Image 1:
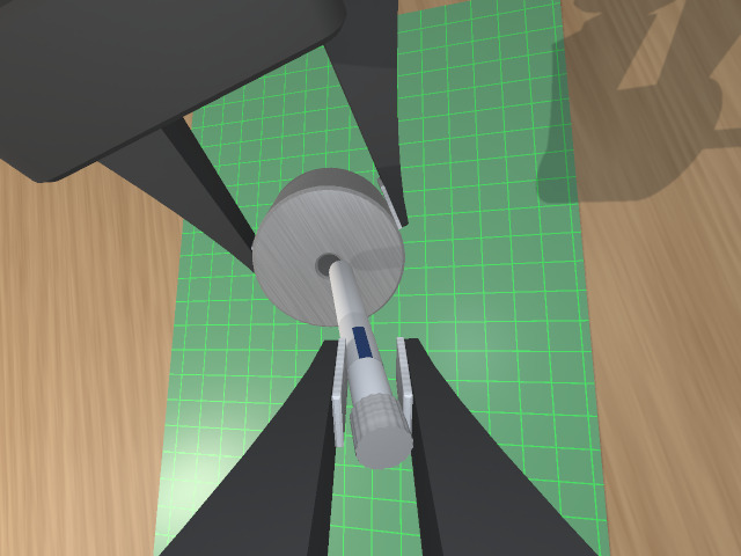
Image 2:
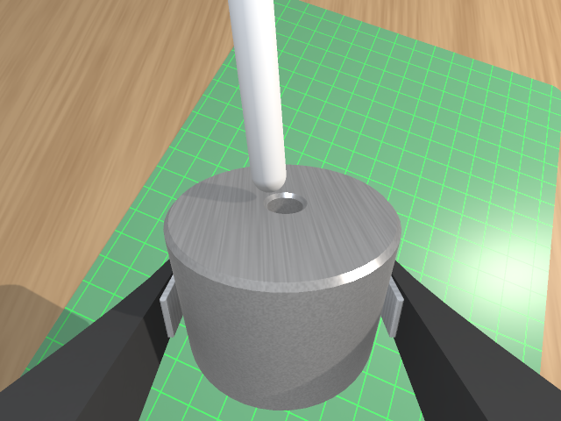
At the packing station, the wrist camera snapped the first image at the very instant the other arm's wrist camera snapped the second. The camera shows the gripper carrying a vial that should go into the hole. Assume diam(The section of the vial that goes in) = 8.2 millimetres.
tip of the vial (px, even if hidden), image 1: [339, 267]
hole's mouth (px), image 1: [329, 266]
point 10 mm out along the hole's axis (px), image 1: [329, 278]
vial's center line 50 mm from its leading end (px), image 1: [359, 348]
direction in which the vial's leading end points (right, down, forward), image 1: [-0.17, -0.42, 0.89]
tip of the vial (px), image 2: [270, 190]
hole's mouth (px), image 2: [285, 202]
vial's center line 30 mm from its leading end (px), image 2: [255, 49]
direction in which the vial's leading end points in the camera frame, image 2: [0.08, 0.88, 0.48]
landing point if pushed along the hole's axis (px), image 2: [270, 200]
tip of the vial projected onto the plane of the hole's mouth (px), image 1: [339, 264]
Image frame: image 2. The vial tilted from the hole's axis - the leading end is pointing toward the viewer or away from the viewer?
toward
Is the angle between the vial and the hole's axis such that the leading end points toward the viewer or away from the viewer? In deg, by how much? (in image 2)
toward, 2°
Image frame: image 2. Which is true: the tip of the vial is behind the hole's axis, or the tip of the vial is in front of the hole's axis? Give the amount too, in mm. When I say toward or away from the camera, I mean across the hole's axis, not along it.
behind, 0.9 mm
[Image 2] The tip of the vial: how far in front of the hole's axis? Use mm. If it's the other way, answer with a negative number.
-0.9
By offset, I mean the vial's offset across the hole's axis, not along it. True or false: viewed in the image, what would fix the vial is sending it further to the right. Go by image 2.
True
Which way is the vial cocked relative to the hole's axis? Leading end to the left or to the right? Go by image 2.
right
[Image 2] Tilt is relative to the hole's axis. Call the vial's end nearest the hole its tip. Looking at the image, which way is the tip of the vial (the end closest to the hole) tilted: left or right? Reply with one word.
right
